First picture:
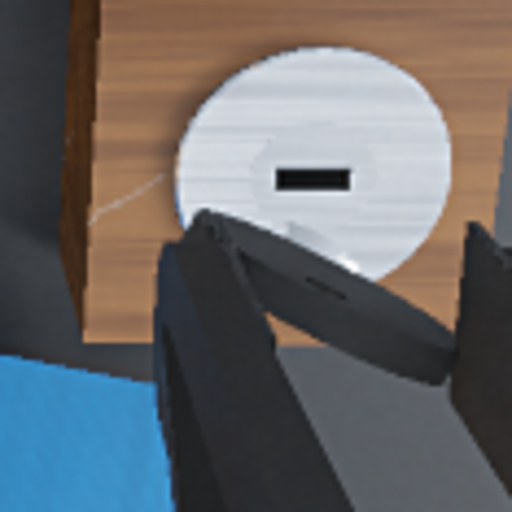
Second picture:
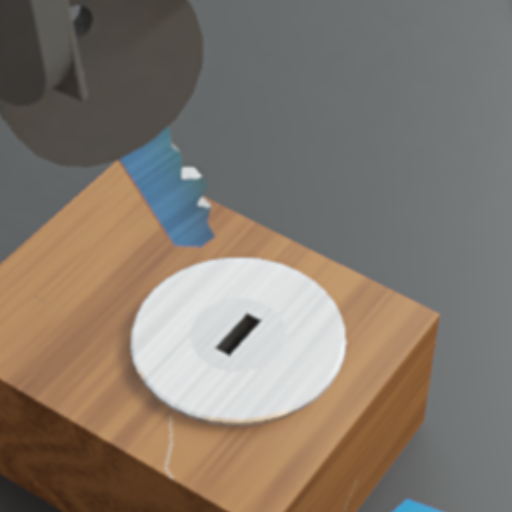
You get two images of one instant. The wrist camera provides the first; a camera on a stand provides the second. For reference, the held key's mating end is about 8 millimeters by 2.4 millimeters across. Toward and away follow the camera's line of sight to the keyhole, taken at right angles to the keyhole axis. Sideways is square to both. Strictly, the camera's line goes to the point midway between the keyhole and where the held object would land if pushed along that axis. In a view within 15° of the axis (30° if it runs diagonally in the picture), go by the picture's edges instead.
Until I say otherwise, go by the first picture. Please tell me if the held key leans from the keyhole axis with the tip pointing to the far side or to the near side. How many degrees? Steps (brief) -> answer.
Tip at (317, 245)
30 mm back along its center line: (318, 289)
If it were straight, that would be at (397, 379)
The difference has a component of 105.7 px to the near side
At about 10.12 px/mm, that's 105.7 / 10.12 = 10.4 mm
Its rear end leans asin(10.4 / 30) = 20° that way, so its tip points to the far side
Final answer: far side, 20 degrees

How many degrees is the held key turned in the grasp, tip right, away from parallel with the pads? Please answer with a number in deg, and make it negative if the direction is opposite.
11

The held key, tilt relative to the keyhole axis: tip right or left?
right

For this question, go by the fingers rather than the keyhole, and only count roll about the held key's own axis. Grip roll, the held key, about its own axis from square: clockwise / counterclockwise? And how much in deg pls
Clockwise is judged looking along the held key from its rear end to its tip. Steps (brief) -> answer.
Across its tip, its midline runs from (306, 240) to (328, 250)
Square in the fingers, that would run from (305, 244) to (329, 245)
So it's rolled about 25° clockwise
Final answer: clockwise, 25 degrees

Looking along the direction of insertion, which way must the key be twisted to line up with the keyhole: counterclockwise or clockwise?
counterclockwise

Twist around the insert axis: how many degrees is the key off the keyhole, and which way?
24°, clockwise

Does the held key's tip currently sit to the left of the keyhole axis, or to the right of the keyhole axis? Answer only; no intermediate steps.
left

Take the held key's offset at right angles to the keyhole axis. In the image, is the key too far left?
Yes

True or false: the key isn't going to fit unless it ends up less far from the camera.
False

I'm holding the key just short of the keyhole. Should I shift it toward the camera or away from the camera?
I should shift it away from the camera.
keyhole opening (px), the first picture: (312, 178)
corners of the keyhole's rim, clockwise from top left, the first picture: (276, 166), (351, 166), (349, 189), (274, 189)
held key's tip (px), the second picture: (204, 237)
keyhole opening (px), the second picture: (238, 334)
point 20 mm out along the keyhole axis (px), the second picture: (237, 239)
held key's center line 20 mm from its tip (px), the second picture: (142, 135)
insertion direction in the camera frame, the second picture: [-0.06, 0.68, 0.73]
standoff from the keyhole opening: 23.7 mm
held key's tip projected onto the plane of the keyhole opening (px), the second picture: (207, 351)
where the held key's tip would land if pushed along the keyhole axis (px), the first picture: (268, 163)

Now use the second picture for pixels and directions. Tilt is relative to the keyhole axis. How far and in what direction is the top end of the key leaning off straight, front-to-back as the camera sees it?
2° toward the camera

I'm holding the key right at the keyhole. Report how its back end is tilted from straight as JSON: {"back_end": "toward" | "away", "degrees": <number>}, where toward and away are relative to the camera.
{"back_end": "toward", "degrees": 2}
